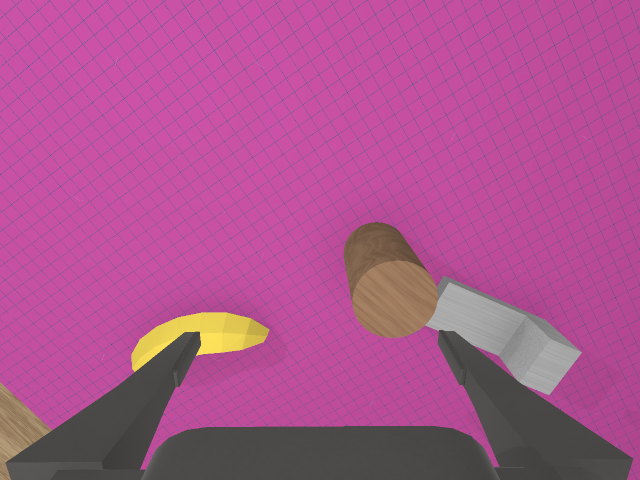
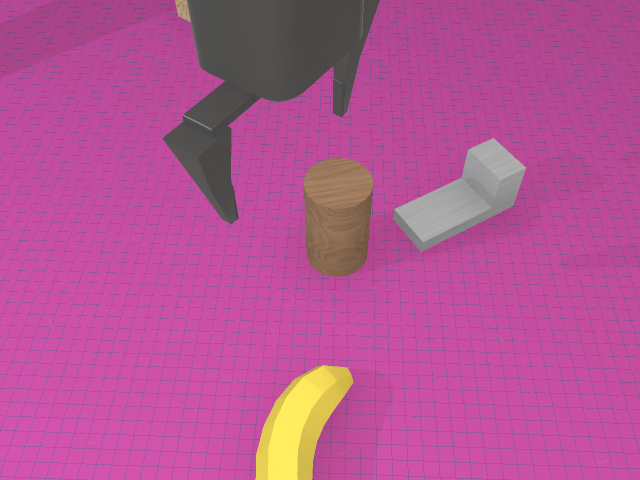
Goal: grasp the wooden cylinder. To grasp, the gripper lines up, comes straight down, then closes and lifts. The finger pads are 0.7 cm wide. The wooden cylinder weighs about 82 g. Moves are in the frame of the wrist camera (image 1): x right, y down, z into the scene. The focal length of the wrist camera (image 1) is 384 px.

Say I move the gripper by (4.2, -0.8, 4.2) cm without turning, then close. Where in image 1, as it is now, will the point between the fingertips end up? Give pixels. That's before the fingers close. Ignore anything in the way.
(397, 302)

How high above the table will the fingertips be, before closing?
8.4 cm

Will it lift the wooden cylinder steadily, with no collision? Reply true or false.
false

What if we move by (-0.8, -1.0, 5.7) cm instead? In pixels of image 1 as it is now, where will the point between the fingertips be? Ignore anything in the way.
(305, 294)

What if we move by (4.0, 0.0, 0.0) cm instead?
(412, 337)

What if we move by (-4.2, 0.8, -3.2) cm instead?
(196, 385)

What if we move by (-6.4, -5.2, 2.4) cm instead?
(187, 218)
